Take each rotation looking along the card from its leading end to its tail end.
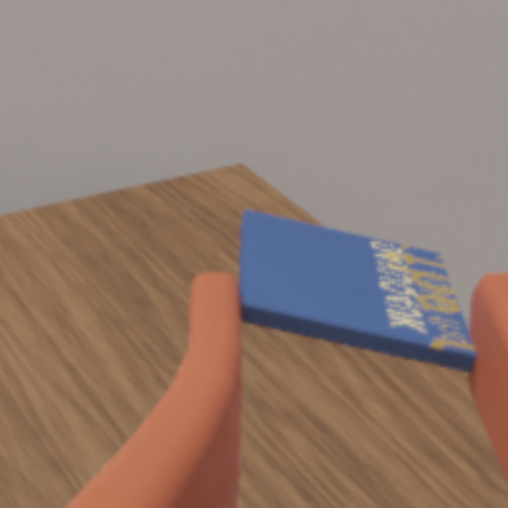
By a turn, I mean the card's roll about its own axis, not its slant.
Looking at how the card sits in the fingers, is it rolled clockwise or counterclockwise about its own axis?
Counterclockwise
